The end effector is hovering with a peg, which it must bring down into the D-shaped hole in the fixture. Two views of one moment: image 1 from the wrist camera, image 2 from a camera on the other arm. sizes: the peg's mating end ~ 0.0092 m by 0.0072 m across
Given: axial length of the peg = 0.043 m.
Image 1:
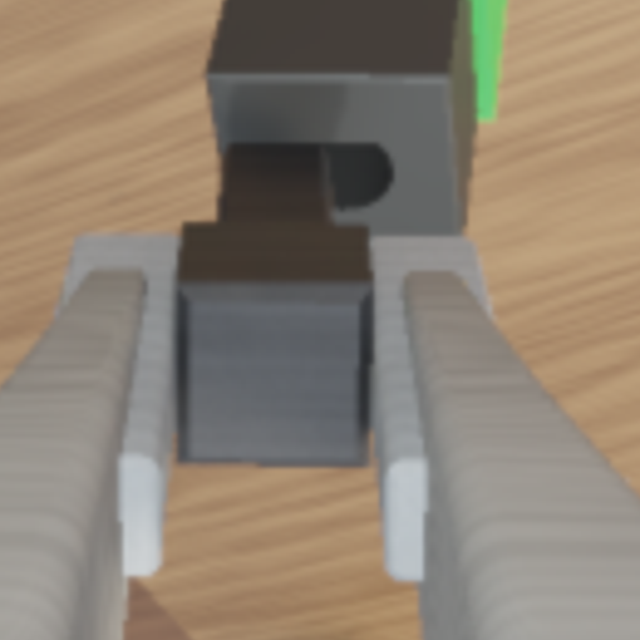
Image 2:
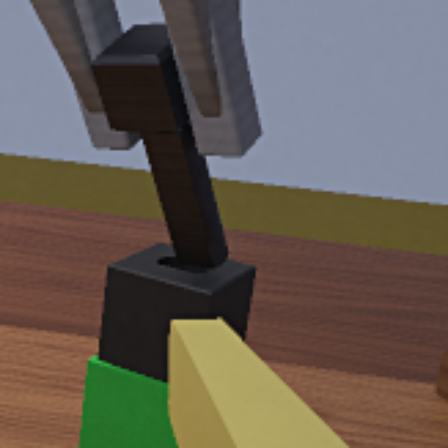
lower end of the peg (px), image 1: (274, 171)
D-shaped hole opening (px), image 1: (336, 168)
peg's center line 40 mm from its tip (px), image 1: (273, 365)
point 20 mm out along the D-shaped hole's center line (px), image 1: (304, 344)
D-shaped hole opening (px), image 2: (183, 265)
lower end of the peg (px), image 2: (203, 258)
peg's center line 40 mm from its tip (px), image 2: (148, 54)
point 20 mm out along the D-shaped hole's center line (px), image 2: (197, 158)
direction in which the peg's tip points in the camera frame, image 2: [0.31, 0.79, 0.53]
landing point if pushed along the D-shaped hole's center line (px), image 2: (201, 273)
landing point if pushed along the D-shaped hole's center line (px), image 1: (279, 148)

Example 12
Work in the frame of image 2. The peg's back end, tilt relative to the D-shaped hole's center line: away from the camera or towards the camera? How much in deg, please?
towards, 19°

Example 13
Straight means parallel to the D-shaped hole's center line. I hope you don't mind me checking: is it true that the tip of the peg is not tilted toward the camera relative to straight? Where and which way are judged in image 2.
Yes

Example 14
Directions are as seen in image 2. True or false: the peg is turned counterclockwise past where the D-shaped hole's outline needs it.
False

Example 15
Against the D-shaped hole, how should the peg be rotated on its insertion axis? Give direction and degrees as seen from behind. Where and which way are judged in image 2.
Anticlockwise 5°

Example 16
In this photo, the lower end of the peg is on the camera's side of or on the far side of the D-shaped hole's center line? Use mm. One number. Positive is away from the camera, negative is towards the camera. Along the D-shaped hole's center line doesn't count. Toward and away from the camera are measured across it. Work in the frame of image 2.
-3.8

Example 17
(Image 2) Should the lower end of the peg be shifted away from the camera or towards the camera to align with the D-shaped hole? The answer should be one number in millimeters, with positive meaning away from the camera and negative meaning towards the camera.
+3.8

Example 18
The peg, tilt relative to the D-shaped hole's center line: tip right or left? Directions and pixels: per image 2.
right

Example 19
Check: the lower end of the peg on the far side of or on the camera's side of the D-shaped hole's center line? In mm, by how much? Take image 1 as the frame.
camera's side, 1.0 mm

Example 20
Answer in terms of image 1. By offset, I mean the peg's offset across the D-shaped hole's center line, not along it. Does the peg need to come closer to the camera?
No.

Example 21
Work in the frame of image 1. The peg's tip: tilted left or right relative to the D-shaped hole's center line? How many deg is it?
left, 4°

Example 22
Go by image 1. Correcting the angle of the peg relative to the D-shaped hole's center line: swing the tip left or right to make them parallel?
right
